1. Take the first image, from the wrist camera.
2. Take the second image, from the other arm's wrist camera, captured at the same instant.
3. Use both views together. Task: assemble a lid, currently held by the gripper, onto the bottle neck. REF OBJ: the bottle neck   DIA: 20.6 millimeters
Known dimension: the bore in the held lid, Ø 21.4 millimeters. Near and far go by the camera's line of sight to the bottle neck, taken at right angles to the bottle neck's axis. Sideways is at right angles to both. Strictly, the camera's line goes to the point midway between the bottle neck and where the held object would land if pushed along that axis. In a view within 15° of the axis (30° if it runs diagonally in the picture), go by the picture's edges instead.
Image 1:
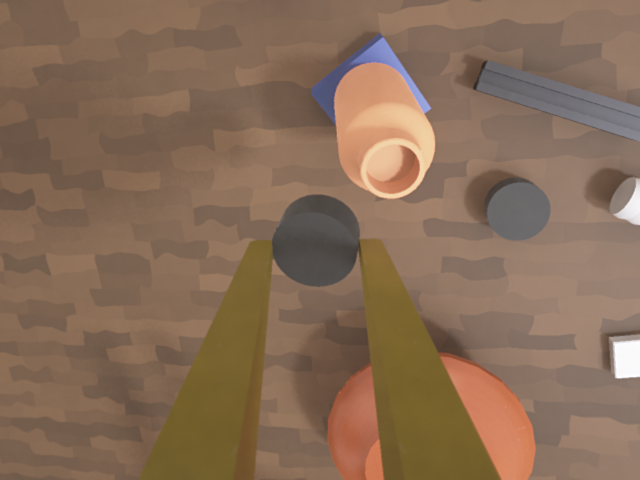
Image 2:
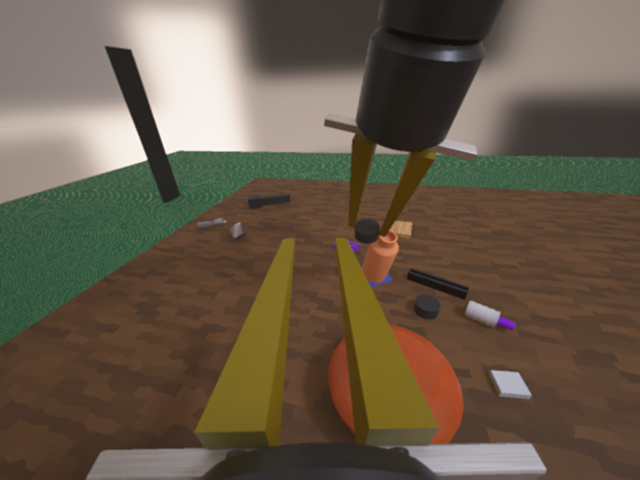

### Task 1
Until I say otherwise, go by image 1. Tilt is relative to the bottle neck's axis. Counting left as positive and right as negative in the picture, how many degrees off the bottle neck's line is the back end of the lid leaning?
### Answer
7.7°
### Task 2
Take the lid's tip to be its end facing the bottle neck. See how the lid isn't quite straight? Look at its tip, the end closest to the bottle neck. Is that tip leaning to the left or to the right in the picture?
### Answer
Right
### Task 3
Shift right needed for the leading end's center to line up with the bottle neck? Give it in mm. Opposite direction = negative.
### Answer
+25.5
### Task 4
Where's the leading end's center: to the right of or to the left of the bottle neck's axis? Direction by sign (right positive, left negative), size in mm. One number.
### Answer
-25.5
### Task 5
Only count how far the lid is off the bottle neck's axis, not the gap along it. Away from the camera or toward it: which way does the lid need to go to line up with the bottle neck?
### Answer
toward
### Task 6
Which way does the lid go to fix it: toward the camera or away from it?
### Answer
Toward the camera, 13.5 mm.
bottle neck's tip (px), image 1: [393, 169]
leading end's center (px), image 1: [319, 230]
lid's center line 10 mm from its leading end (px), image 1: [315, 246]
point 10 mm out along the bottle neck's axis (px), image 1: [397, 183]
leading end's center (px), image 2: [366, 235]
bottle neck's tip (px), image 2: [388, 235]
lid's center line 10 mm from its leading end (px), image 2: [367, 228]
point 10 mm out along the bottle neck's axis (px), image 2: [390, 229]
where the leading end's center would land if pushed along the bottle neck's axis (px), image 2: [364, 240]
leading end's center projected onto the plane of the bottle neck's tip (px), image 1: [319, 218]
